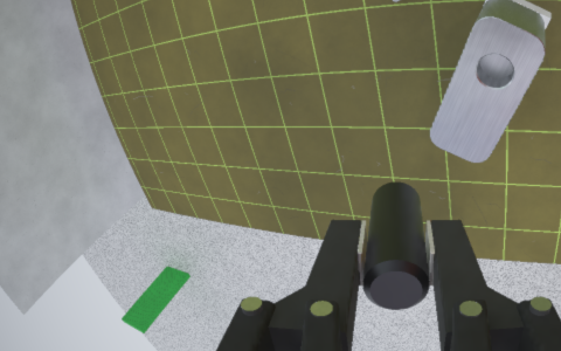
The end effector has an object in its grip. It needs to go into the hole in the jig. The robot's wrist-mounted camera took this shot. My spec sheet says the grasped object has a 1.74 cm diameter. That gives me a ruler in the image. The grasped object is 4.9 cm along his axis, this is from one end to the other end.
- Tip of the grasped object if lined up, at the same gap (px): [461, 183]
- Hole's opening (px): [494, 71]
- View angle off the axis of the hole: 26°

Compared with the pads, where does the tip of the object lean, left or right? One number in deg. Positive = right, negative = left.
0

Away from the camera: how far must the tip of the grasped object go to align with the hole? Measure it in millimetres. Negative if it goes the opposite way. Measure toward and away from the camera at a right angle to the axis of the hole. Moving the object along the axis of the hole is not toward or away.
-19.6
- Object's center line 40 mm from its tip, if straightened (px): [352, 290]
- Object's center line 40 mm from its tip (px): [396, 270]

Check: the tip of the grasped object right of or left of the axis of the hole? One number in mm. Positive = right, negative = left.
-18.6

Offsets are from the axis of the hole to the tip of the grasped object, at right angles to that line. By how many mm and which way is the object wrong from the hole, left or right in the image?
18.6 mm left
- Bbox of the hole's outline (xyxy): [476, 54, 513, 88]
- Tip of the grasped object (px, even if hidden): [396, 201]
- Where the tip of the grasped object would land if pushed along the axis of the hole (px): [449, 89]

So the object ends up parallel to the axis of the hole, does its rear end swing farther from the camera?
Yes

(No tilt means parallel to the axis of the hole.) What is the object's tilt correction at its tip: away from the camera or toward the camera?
The tip needs 21° toward the camera.

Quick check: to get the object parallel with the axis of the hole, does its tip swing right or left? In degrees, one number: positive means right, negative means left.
14

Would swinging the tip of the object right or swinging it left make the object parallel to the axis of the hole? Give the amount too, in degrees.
Right, 14°
